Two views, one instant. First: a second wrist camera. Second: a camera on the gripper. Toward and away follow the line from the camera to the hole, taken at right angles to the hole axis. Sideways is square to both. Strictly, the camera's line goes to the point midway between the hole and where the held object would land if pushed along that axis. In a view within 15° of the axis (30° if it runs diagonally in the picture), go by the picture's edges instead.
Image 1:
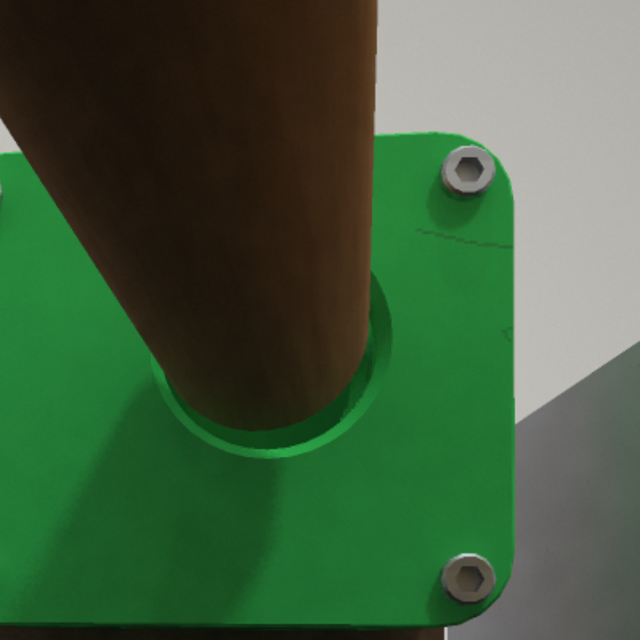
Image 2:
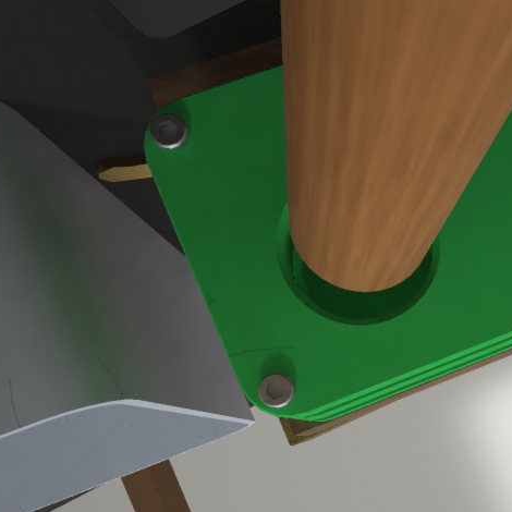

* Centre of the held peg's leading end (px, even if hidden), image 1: [263, 335]
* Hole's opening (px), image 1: [269, 339]
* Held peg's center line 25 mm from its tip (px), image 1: [238, 249]
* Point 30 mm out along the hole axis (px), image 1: [307, 244]
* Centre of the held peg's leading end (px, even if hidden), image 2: [360, 227]
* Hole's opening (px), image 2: [359, 244]
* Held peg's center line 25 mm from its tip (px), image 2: [376, 165]
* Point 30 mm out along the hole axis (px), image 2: [333, 182]
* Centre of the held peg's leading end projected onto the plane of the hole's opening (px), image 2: [363, 236]
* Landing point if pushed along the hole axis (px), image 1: [258, 349]

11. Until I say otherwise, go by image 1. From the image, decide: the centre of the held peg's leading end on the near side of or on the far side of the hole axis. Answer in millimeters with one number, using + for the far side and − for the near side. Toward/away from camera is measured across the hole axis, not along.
-1.4

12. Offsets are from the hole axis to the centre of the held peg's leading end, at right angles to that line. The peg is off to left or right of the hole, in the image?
Left

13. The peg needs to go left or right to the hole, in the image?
Right

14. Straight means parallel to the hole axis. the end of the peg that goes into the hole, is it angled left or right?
right

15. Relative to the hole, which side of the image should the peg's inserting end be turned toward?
Left
